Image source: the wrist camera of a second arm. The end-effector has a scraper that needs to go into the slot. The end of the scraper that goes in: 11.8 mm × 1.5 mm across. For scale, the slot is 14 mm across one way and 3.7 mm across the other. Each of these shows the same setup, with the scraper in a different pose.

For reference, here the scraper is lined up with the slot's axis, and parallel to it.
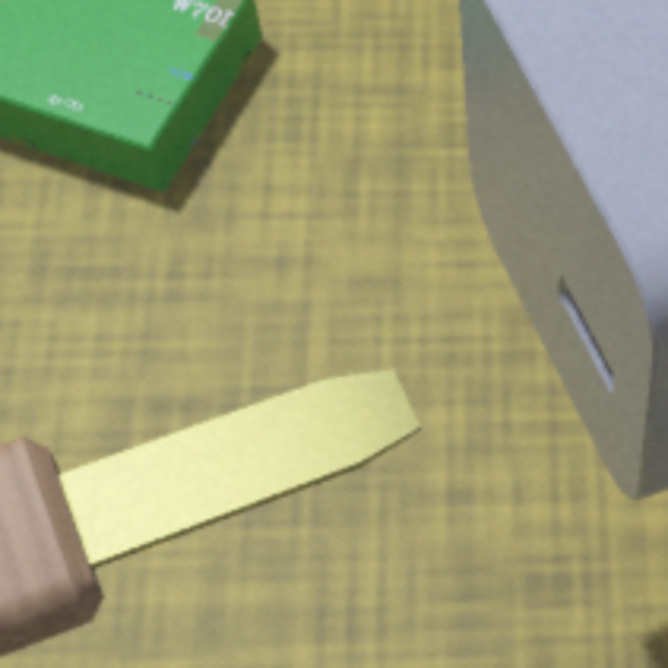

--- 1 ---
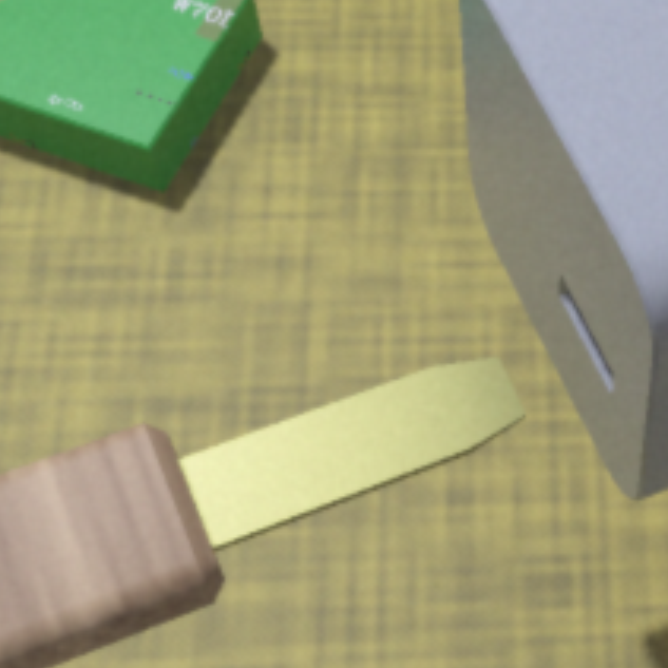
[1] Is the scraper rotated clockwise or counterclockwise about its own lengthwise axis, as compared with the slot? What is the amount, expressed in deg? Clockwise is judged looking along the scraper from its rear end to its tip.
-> 2.2° clockwise
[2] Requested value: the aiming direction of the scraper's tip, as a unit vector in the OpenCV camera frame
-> [0.89, -0.35, 0.28]

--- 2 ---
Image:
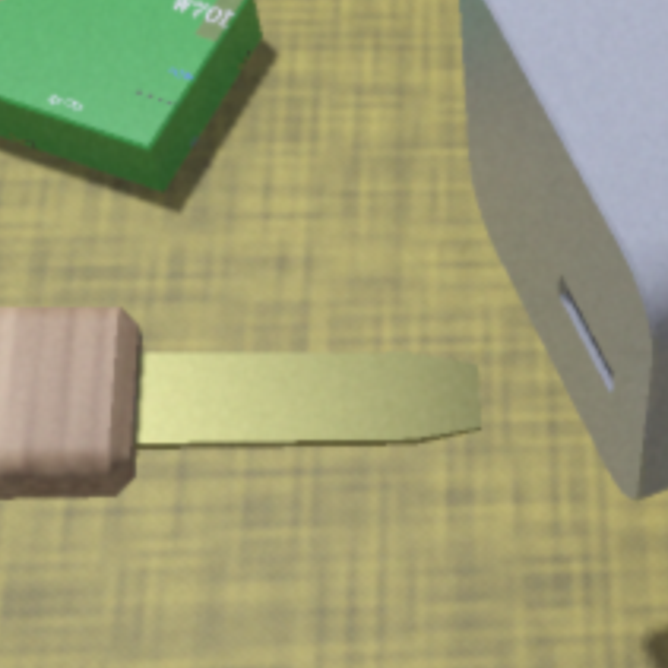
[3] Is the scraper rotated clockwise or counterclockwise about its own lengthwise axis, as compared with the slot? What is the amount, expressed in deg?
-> 0.5° clockwise
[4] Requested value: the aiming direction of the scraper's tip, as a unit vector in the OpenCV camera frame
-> [0.98, -0.01, 0.20]

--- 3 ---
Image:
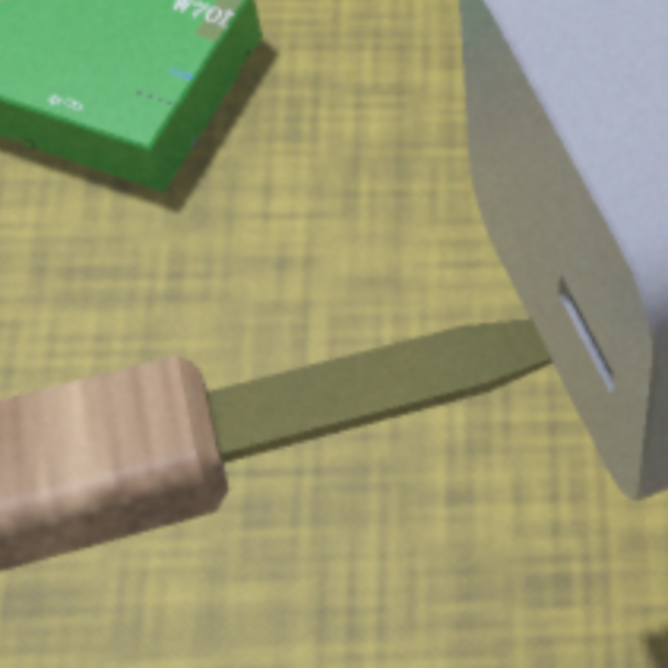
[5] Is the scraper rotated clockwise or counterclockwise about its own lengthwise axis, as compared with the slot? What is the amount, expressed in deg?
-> 22.4° counterclockwise
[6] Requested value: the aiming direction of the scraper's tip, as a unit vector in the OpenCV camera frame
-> [0.94, -0.26, 0.22]
